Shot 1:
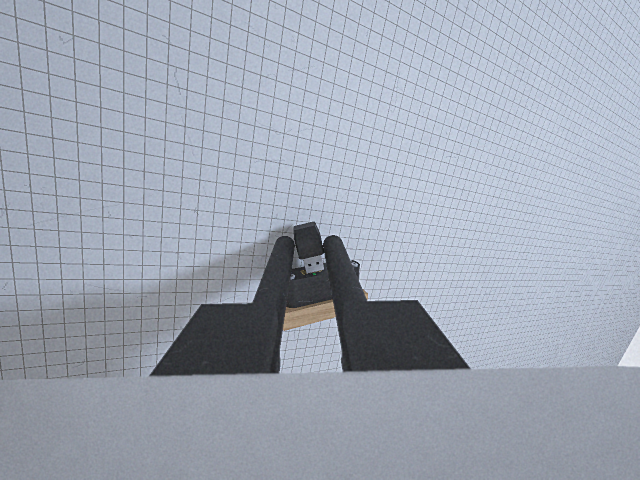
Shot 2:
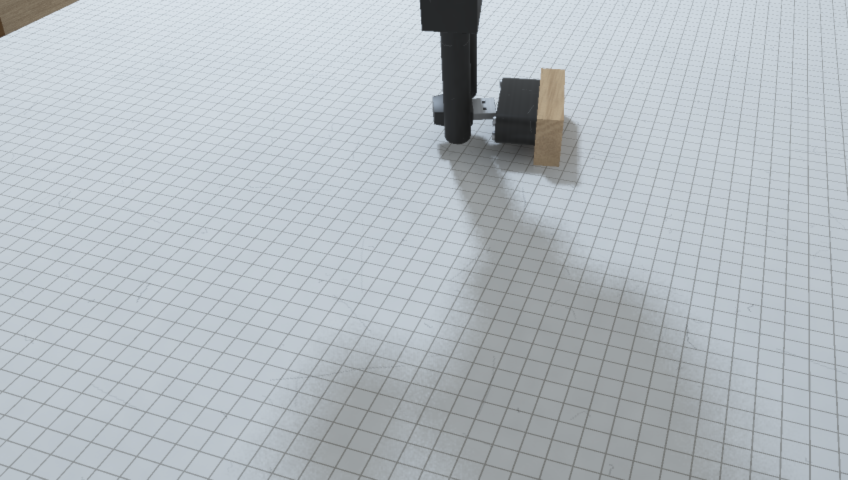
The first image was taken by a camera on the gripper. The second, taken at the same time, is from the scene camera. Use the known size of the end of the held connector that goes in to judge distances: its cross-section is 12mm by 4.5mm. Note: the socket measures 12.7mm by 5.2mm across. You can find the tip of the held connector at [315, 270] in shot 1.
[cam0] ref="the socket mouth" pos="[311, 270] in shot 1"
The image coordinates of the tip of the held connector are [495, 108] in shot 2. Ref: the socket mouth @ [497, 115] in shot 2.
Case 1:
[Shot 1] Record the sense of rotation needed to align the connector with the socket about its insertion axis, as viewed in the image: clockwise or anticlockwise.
anticlockwise

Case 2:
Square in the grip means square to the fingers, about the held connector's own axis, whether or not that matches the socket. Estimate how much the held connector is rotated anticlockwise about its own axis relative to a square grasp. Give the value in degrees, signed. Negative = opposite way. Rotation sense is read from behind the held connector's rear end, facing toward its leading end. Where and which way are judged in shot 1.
5

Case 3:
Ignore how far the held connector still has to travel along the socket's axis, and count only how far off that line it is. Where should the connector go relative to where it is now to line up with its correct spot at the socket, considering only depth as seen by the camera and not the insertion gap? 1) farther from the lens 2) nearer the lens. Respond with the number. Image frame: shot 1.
1

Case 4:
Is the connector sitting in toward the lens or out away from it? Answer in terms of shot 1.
in

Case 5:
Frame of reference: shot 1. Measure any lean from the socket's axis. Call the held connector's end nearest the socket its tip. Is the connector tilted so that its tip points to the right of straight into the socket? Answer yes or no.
yes

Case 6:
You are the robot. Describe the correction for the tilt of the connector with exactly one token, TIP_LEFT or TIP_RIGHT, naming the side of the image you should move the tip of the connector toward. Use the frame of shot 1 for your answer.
TIP_LEFT

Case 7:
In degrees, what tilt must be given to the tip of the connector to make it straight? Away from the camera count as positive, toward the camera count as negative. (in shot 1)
-4°

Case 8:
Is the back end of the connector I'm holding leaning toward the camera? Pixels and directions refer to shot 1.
Yes.
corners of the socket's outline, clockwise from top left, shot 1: [301, 270], [318, 267], [321, 270], [303, 274]
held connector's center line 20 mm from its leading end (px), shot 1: [308, 242]
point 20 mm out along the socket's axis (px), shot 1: [310, 242]
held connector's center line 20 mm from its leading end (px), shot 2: [456, 109]
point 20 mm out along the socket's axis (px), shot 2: [459, 112]
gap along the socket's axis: 1.6 mm
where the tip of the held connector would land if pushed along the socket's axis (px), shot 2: [498, 108]
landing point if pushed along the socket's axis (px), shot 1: [315, 272]

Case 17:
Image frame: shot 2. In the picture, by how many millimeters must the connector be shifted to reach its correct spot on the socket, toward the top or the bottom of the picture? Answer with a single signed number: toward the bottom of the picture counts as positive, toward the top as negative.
+3.4 mm

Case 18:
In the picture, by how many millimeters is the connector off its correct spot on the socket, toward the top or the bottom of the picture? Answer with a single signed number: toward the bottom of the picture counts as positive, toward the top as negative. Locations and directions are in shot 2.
-3.4 mm
